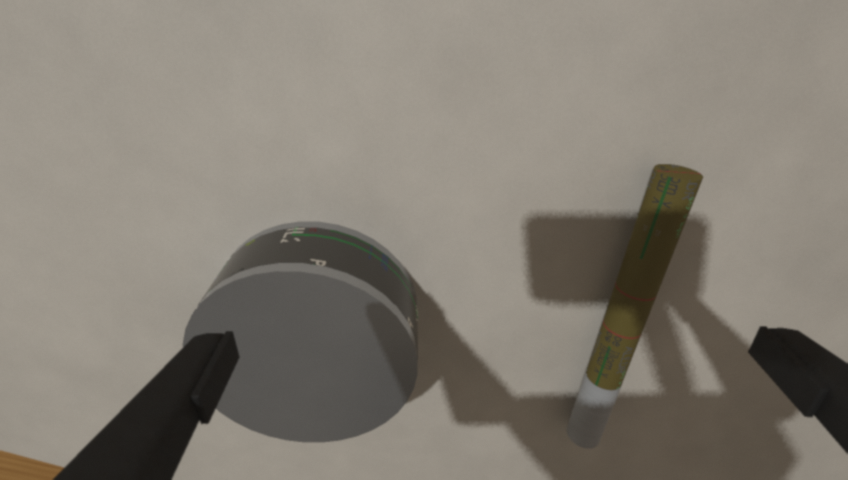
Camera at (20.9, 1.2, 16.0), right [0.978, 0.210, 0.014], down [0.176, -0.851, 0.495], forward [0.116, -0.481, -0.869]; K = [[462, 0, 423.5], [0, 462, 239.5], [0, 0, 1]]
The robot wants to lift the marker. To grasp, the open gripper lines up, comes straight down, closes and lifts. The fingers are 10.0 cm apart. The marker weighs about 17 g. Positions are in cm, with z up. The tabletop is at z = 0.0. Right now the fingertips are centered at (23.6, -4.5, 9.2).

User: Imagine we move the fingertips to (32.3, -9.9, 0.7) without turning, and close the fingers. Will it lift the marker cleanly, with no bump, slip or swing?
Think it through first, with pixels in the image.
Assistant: Open fingertips: (509, 330) and (738, 328)
Their height above the table: 0.7 cm
Way in: clear.
The fingers overlap it by 0.9 cm from their tips.
Width at the pads: 1.6 cm
Once gripped, the pads press on it head-on.
Weight: about 17 g
Center of mass: (622, 326), 0.3 cm horizontally from the middle of where it's gripped
The pads can hold that.
Answer: Yes.

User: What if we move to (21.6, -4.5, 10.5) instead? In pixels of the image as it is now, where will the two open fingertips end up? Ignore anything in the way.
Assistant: (84, 378) and (691, 371)

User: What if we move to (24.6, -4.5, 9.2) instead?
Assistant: (291, 351) and (799, 346)
